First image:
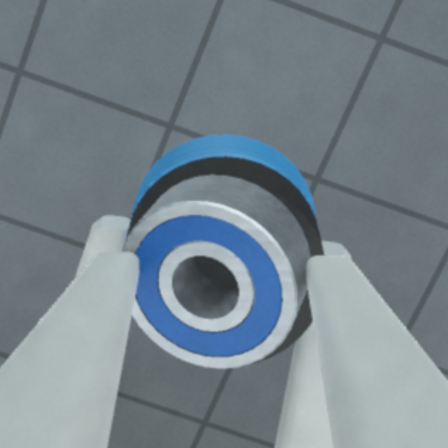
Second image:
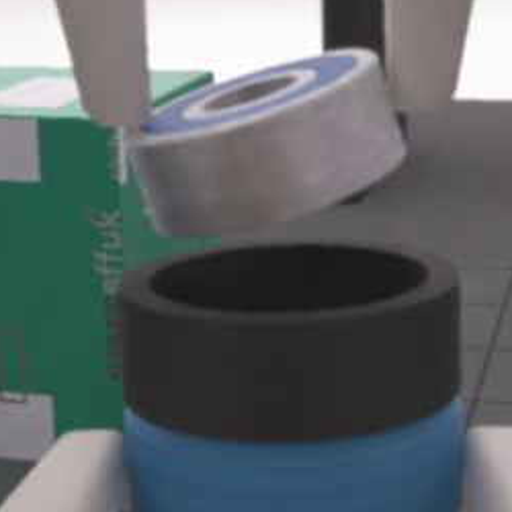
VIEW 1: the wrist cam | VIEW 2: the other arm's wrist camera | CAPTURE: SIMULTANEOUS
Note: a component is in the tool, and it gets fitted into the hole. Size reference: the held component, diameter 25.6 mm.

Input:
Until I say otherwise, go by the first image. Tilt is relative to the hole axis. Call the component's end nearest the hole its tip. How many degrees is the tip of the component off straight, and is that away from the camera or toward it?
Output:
2°, toward the camera
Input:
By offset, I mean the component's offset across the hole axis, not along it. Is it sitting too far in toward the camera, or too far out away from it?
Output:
Too far in toward the camera
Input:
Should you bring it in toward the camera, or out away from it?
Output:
Out away from it
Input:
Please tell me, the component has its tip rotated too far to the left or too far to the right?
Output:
Too far to the right.
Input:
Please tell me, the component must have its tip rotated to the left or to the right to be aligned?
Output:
To the left.
